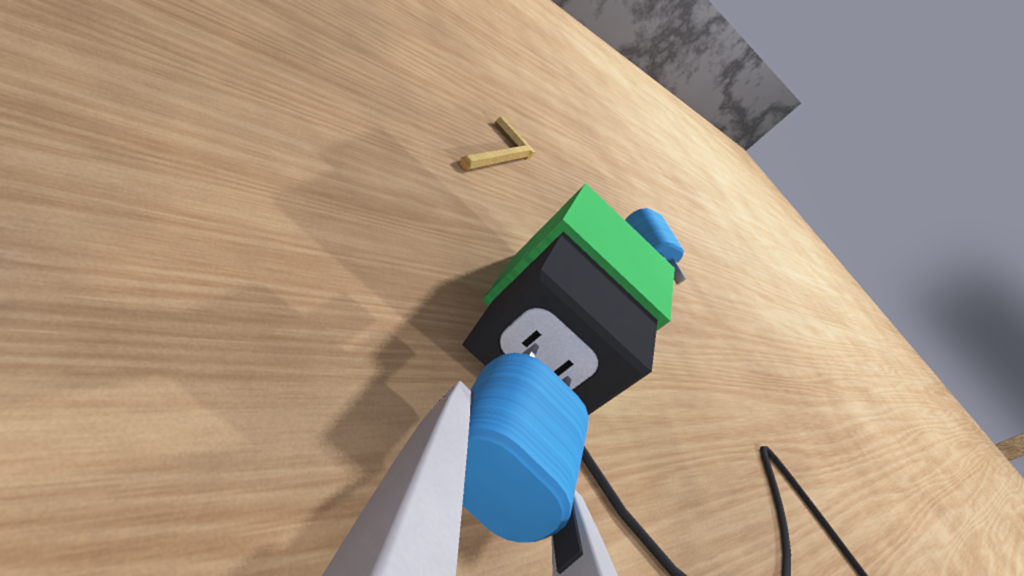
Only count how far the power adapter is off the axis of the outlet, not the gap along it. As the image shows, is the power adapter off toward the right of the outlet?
Yes

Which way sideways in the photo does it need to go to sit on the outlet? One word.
left

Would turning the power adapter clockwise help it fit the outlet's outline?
No.

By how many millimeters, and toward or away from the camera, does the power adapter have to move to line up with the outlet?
1.9 mm away from the camera.

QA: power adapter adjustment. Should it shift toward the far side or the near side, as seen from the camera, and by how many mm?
Far side, 1.9 mm

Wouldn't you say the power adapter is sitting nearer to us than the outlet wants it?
Yes

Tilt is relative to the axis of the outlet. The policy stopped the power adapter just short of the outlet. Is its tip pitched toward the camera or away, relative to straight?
Its tip is pitched away from the camera.

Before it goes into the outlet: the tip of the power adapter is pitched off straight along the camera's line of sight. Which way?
Away from the lens

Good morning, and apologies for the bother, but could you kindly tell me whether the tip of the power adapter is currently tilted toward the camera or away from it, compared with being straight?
Away
